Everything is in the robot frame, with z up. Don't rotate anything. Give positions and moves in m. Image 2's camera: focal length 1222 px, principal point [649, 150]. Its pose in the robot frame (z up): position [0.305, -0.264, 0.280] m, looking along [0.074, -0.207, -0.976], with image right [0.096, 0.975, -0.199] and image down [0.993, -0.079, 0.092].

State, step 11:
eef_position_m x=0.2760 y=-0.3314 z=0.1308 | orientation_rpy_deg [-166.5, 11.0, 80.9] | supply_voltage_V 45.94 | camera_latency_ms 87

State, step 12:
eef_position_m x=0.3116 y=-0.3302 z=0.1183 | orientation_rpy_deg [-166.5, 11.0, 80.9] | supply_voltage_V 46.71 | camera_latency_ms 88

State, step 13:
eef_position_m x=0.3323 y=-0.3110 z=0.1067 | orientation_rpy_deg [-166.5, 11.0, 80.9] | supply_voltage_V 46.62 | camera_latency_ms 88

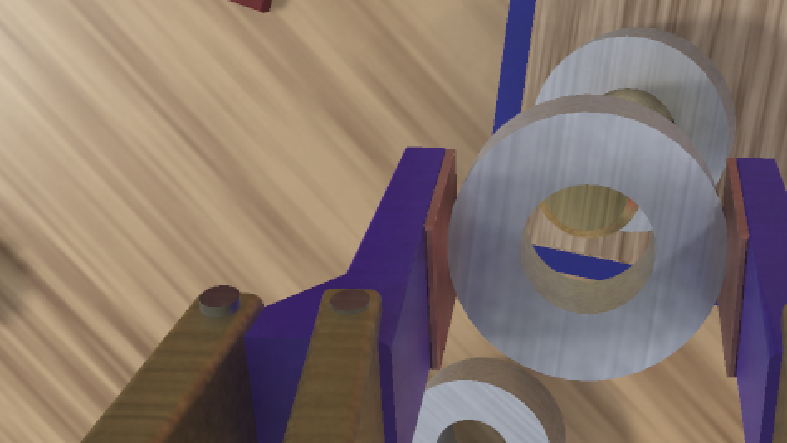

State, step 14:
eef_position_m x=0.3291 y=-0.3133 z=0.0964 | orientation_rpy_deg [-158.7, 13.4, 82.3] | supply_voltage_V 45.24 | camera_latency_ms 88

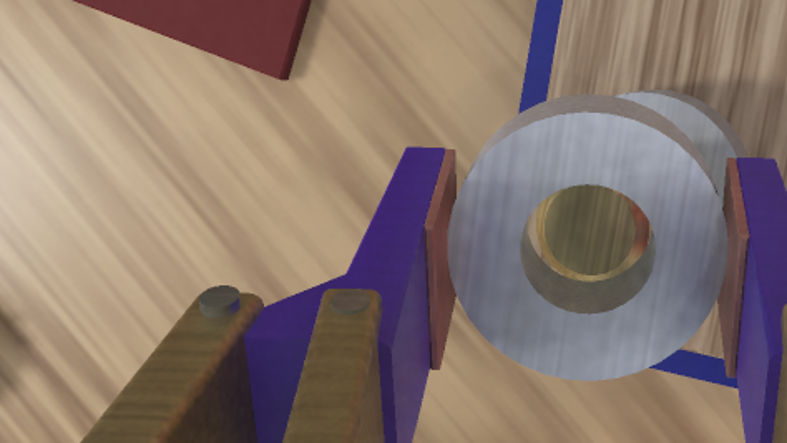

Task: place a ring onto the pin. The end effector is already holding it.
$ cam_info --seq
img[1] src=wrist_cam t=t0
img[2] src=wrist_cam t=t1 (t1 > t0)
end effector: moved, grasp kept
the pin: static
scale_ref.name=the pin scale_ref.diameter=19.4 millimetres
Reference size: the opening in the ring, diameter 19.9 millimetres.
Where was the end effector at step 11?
x=0.2760 y=-0.3314 z=0.1308
